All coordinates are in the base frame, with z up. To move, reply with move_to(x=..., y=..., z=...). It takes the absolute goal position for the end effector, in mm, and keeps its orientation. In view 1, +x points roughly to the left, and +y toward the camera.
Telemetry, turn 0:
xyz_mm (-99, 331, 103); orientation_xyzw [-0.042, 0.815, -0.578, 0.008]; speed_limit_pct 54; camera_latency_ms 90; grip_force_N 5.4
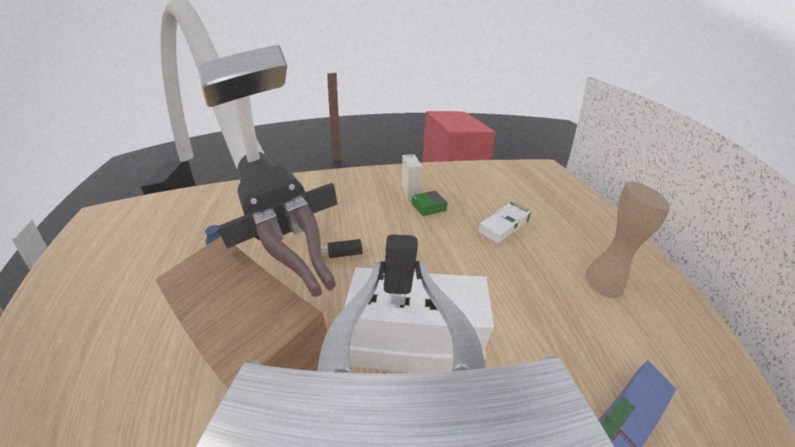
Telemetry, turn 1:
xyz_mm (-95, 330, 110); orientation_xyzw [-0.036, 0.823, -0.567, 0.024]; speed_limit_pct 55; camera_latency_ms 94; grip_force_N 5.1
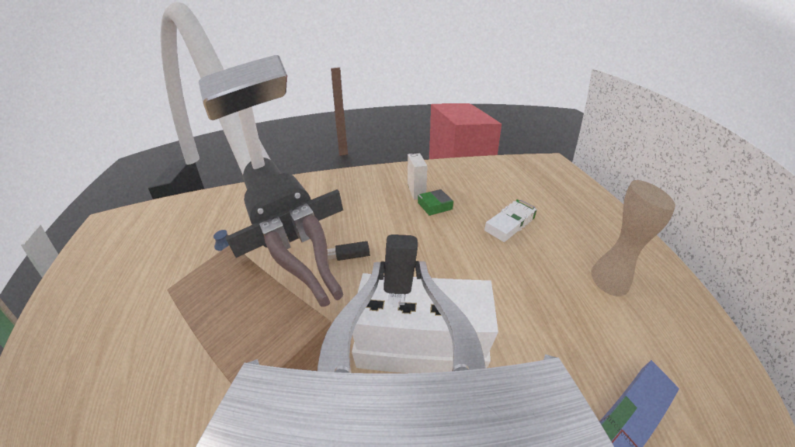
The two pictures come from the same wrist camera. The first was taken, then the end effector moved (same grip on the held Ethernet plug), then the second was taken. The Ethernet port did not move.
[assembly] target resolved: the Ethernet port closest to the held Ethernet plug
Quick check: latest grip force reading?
5.1 N
